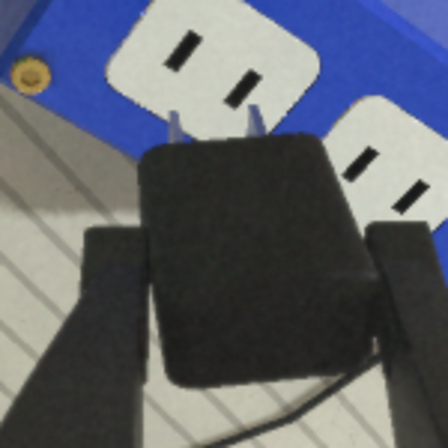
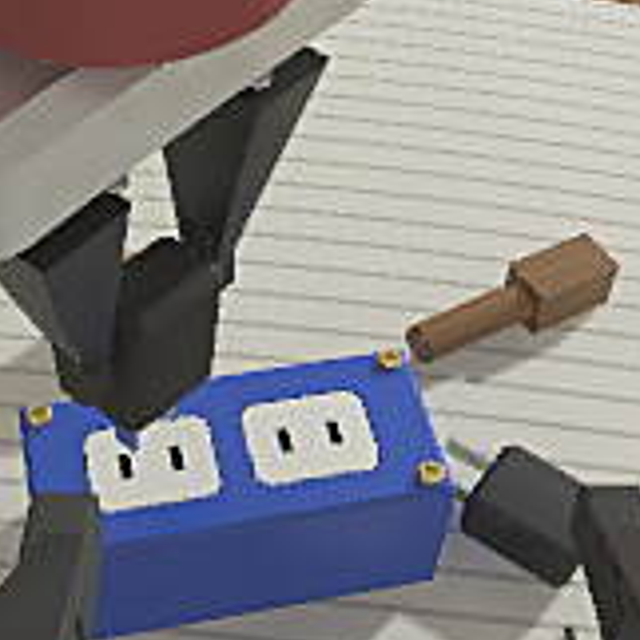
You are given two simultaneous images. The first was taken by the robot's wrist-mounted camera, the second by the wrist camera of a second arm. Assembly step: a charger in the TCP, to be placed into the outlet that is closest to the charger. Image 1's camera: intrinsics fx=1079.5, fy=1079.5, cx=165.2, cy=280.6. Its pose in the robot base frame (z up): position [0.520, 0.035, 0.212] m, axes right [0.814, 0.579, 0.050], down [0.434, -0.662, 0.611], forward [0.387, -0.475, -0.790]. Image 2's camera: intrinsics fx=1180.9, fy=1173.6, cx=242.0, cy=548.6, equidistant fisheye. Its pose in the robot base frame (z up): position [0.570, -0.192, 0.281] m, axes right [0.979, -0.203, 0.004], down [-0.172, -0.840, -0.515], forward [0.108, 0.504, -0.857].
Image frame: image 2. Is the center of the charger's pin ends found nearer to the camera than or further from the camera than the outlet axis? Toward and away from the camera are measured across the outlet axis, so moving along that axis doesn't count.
Nearer
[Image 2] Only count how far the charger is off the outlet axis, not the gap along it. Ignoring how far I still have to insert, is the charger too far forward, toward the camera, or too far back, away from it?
It's too far forward.
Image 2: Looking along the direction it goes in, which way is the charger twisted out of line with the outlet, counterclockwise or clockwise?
It's twisted 37° counterclockwise out of line.
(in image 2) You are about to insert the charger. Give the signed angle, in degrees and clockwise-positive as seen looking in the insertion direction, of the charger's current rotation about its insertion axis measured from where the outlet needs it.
-37°
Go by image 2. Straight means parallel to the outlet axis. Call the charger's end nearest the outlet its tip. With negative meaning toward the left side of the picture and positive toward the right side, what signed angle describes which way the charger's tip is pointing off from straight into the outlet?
-5°
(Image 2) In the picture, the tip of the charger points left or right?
left
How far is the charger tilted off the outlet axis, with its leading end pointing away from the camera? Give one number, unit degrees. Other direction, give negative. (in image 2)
0
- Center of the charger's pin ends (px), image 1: [212, 123]
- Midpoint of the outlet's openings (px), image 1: [213, 70]
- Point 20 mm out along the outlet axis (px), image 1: [224, 129]
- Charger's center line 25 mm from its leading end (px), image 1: [239, 218]
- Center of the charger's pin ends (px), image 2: [145, 429]
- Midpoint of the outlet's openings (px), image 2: [150, 462]
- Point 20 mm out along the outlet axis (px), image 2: [145, 412]
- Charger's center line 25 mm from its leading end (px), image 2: [149, 360]
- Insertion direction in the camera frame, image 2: [0.00, 0.52, 0.86]
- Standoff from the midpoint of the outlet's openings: 15.9 mm
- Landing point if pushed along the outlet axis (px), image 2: [149, 468]
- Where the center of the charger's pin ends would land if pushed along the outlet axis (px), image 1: [204, 77]
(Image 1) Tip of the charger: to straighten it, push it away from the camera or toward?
Away
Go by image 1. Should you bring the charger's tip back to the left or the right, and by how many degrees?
The right, 3°
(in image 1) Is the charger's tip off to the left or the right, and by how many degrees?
The left, 3°
